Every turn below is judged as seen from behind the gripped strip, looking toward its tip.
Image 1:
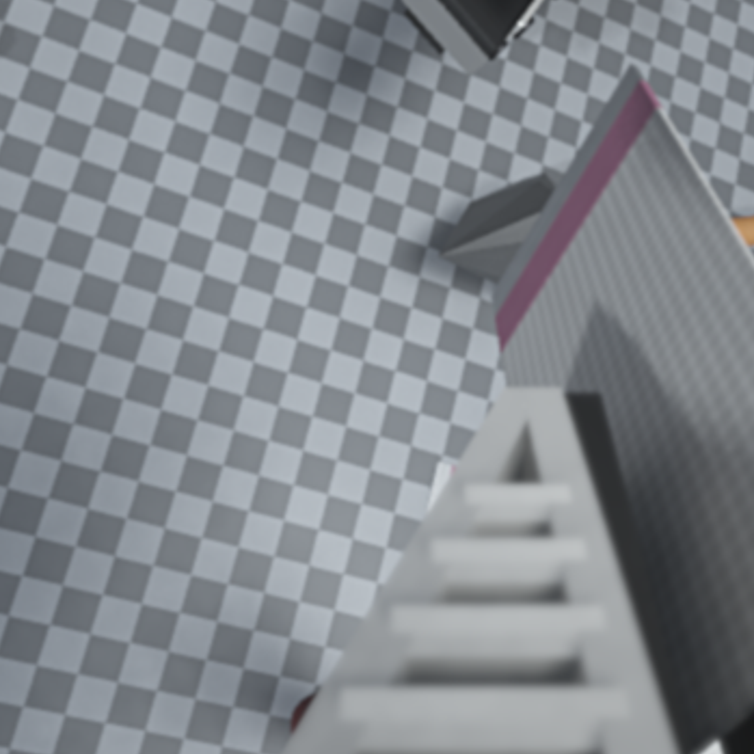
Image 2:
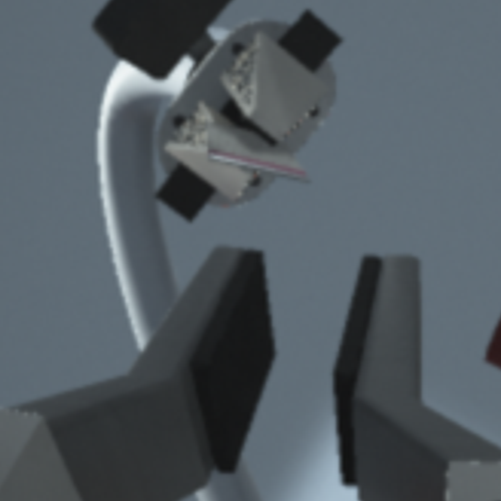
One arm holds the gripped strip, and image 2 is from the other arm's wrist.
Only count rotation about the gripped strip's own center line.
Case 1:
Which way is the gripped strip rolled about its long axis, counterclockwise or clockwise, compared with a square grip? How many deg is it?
25 degrees clockwise
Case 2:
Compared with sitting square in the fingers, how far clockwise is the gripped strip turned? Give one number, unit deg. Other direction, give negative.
25
